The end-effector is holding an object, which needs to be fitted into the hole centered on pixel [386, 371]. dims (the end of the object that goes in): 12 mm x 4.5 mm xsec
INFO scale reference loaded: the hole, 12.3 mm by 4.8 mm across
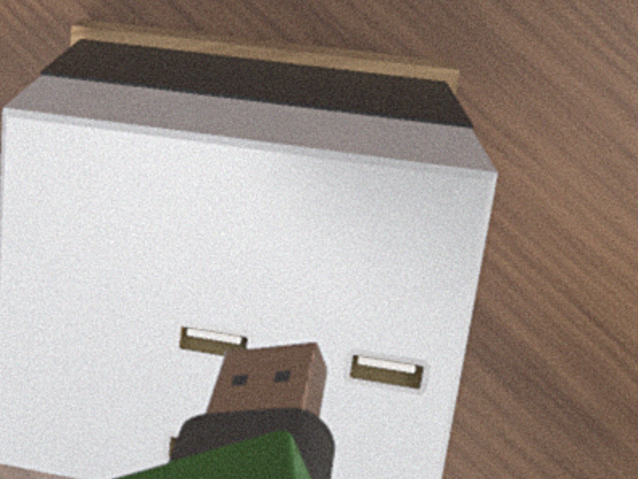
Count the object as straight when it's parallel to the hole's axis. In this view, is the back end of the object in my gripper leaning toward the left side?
Yes
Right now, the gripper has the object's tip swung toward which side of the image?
Right
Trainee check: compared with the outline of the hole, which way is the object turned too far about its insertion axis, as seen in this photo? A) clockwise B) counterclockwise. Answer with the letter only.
B
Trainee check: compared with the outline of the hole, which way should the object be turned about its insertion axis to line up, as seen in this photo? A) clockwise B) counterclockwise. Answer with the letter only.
A
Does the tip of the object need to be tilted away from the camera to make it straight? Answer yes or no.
yes
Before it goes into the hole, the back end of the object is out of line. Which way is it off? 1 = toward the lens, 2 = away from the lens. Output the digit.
2
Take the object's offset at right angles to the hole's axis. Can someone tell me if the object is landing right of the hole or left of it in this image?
It's landing left of it.
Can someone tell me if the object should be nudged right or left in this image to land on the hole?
It should be nudged right.
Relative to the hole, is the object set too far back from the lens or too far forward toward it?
Too far forward toward the lens, 30 mm.
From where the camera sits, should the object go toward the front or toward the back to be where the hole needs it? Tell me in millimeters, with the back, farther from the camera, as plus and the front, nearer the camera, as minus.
+30 mm
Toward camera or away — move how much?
30 mm away from the camera.
